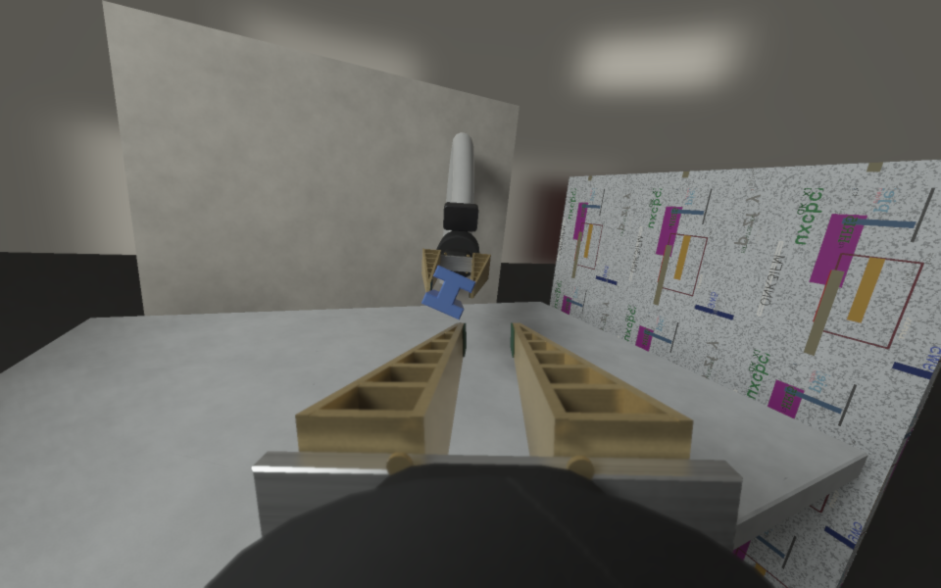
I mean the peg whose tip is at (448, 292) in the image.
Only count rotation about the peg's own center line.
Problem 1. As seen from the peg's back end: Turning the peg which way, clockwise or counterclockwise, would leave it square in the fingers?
Clockwise

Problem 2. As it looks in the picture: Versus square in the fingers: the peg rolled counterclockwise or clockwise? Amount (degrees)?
Clockwise, 19 degrees

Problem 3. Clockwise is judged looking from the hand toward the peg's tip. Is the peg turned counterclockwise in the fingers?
Yes
